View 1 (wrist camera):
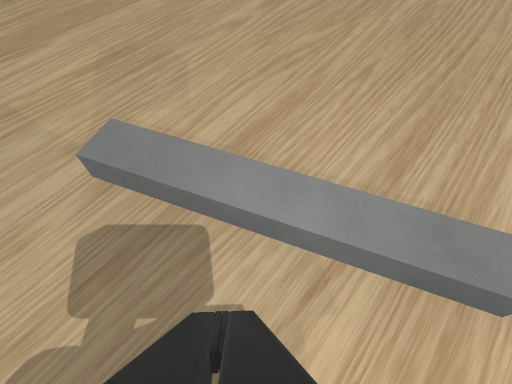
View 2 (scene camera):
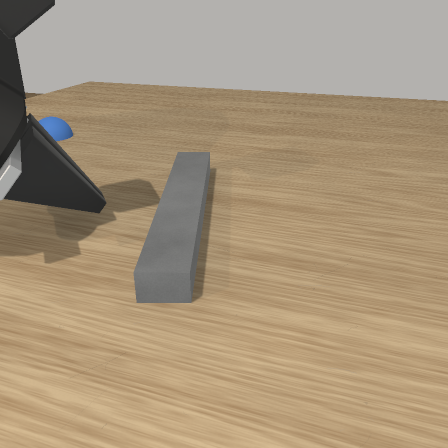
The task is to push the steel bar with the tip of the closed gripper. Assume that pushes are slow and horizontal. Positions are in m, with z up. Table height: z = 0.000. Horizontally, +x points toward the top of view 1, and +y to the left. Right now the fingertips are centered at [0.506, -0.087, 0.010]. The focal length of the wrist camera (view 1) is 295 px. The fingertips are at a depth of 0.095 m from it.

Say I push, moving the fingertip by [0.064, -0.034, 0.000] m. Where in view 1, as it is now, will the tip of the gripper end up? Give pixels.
[309, 167]

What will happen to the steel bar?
It slides, and turns counterclockwise by about 25° (seen from above).
